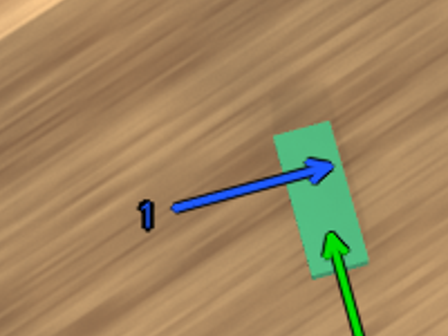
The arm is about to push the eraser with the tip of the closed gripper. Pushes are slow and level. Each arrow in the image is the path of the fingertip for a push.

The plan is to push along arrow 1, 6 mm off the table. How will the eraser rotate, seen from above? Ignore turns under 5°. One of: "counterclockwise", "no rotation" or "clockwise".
clockwise
